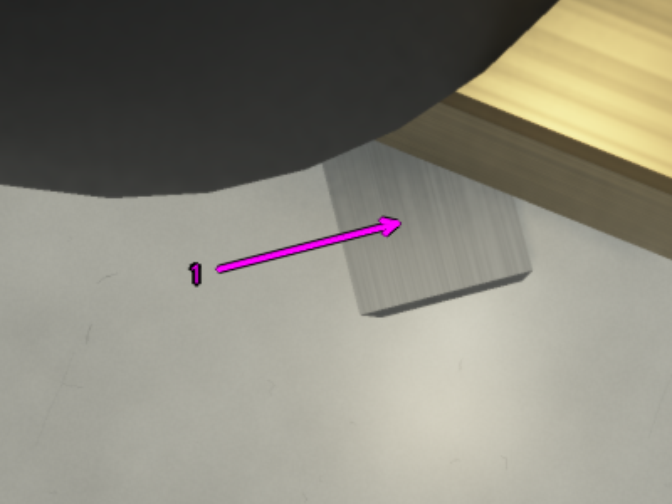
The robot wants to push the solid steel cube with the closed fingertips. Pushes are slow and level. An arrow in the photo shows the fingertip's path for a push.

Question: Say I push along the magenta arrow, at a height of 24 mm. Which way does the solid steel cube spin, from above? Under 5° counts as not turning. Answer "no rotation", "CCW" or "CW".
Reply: no rotation

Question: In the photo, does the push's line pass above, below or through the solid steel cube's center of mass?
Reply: Through it

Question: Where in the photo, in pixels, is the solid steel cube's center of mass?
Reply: [429, 219]

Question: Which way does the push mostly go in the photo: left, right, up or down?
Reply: right

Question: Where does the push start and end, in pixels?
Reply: From [219, 269] to [396, 223]
